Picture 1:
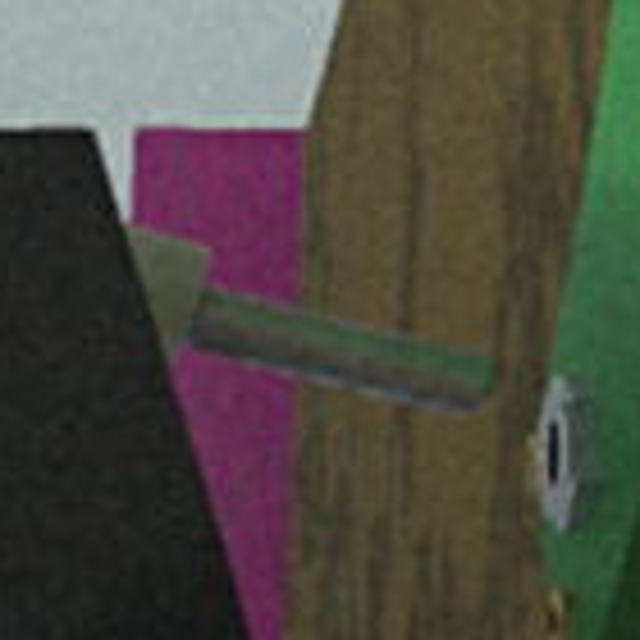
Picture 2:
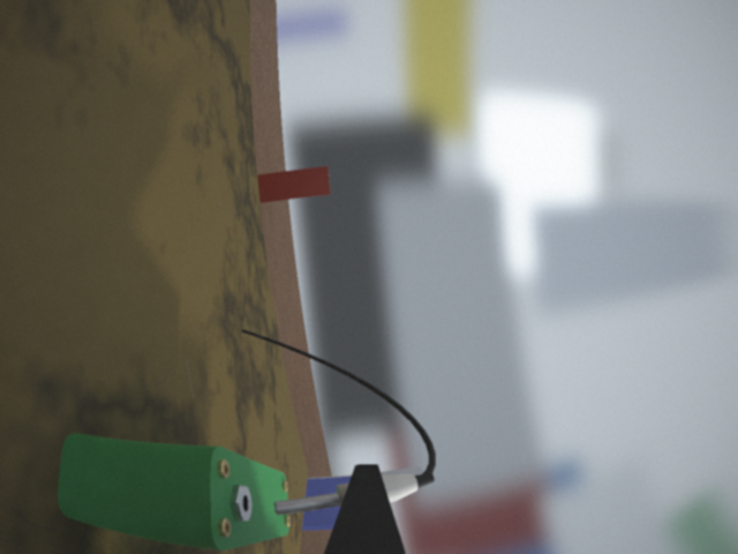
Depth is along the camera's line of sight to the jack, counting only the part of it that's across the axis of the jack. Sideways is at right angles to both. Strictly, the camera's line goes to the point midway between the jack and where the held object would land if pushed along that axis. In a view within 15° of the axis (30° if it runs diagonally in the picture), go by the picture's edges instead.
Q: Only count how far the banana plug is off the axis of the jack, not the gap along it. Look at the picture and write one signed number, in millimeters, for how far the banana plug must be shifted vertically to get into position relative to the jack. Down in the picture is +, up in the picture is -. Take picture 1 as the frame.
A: +4 mm

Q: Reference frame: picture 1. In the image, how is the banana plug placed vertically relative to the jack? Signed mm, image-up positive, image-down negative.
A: +4 mm

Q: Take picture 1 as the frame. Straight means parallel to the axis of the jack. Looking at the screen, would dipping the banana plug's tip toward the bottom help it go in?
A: No

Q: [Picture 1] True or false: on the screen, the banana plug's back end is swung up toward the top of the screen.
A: True

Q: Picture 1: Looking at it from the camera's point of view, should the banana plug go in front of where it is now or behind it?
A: behind

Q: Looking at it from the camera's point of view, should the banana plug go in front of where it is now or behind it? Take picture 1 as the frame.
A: behind

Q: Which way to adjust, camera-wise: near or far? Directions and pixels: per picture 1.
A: Far.
